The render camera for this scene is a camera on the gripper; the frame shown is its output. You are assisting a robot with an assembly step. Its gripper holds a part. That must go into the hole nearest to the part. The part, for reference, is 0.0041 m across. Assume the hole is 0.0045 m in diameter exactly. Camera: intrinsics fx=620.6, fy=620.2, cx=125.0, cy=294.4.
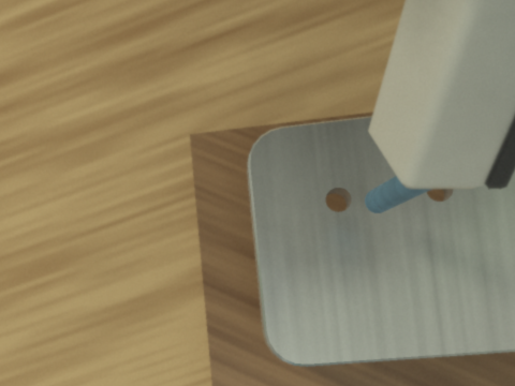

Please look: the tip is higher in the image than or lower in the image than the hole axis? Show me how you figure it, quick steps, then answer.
Tip at (377, 201), hole at (338, 199)
Gap along the axis ≈ 9.4 mm
Pushed straight in, it lands at (363, 213)
Its miss has a component of 14.9 px down in the image
Scale that way ≈ 5.5 px/mm
Offset = 14.9 / 5.5 = 2.7 mm
Answer: lower

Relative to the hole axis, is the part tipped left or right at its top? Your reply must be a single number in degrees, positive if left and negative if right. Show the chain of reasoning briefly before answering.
Tip at (377, 201)
10 mm back along its center line: (405, 186)
If it were straight, that would be at (395, 184)
The difference has a component of 10.3 px right
At about 7.15 px/mm, that's 10.3 / 7.15 = 1.4 mm
Its top leans asin(1.4 / 10) = 8° that way, so its tip points left
Answer: -8

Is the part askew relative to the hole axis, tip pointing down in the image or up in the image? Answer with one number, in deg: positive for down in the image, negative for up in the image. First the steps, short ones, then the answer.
Tip at (377, 201)
10 mm back along its center line: (405, 186)
If it were straight, that would be at (395, 184)
The difference has a component of 1.8 px down in the image
At about 6.66 px/mm, that's 1.8 / 6.66 = 0.3 mm
Its top leans asin(0.3 / 10) = 2° that way, so its tip points up in the image
Answer: -2
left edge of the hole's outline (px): (325, 200)
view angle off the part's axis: 25 degrees
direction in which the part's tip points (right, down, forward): [-0.01, 0.07, 1.00]
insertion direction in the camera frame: [0.14, 0.09, 0.99]
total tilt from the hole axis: 8 degrees
